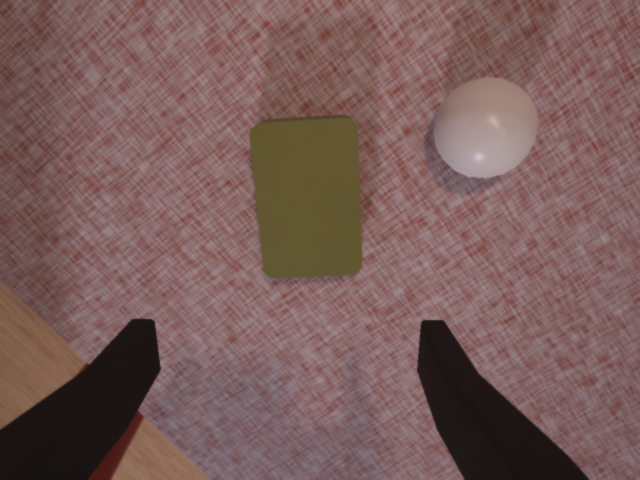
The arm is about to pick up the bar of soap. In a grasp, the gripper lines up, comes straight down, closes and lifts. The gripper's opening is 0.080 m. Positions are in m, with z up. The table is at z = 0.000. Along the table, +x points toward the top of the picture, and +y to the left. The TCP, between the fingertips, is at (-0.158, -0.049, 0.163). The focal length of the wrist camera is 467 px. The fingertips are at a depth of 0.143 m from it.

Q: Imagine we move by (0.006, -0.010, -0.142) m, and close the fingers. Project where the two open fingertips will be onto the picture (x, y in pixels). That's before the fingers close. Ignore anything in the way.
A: (253, 208) and (388, 209)

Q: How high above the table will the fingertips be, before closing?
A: 0.020 m

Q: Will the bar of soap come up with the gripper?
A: Yes

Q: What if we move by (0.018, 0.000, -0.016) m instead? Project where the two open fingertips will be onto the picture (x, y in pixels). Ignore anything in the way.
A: (168, 272) and (412, 273)

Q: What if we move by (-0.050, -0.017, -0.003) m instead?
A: (225, 468) and (455, 469)

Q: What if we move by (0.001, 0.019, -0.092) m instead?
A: (181, 245) and (343, 245)

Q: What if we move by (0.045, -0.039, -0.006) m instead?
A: (283, 200) and (561, 201)
